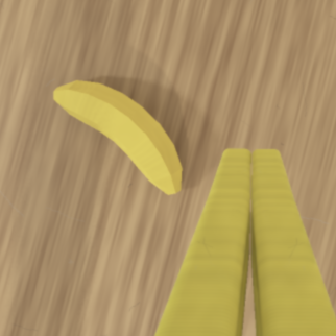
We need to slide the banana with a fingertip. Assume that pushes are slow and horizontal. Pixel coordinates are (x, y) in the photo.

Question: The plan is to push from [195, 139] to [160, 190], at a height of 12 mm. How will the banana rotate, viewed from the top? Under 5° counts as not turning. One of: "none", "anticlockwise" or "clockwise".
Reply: clockwise
